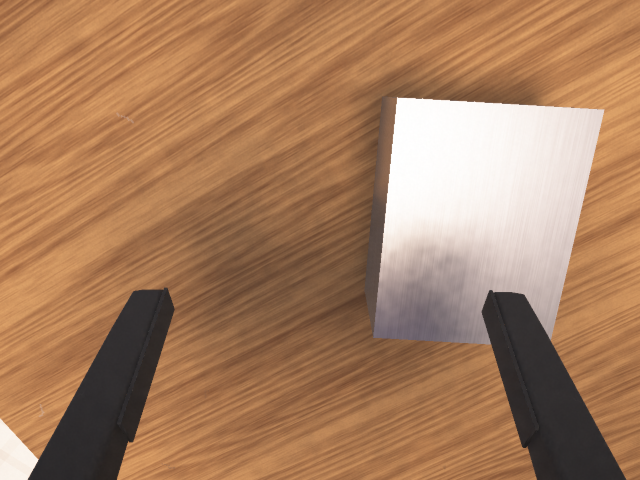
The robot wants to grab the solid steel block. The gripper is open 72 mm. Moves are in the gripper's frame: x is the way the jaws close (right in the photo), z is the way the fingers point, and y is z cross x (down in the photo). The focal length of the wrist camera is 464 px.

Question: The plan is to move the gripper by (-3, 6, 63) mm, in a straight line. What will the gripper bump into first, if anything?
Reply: The solid steel block

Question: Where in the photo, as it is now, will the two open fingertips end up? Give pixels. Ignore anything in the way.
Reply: (213, 168) and (426, 168)

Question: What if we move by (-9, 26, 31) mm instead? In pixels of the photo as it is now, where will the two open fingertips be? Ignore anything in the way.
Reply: (187, 277) and (414, 279)

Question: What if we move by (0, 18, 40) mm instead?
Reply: (215, 239) and (440, 241)

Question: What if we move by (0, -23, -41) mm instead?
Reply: (53, 425) and (605, 432)

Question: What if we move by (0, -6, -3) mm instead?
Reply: (160, 291) and (495, 293)

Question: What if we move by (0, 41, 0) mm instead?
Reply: (203, 390) and (451, 393)

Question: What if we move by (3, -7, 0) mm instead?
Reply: (178, 279) and (505, 281)
